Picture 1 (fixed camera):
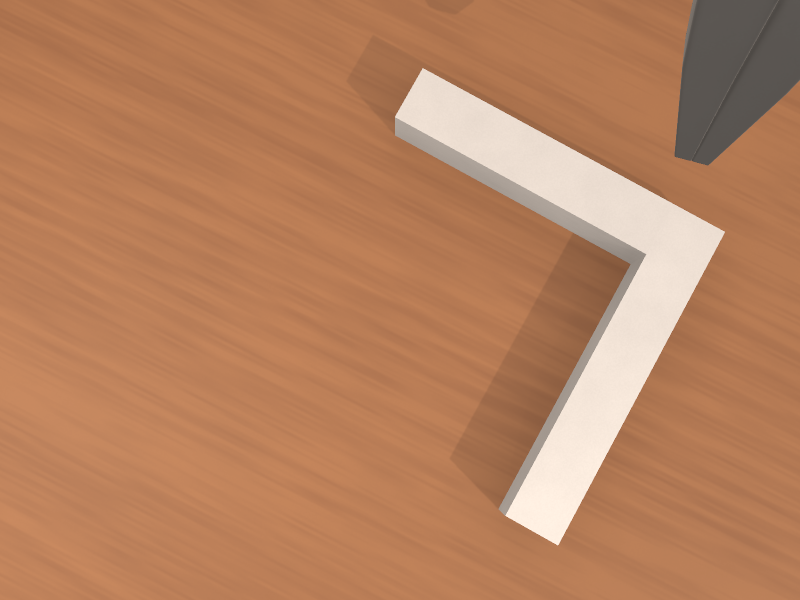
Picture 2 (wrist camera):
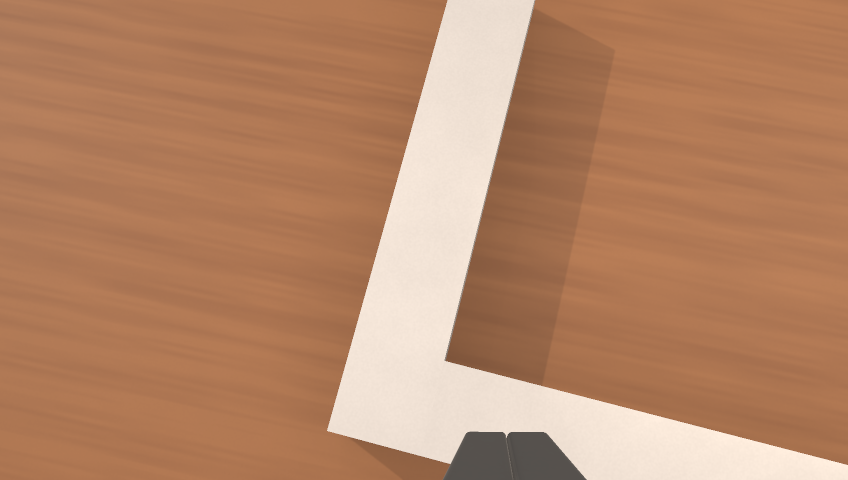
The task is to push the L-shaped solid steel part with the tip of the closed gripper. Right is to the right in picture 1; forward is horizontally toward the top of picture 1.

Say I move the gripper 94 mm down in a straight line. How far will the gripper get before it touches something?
About 88 mm
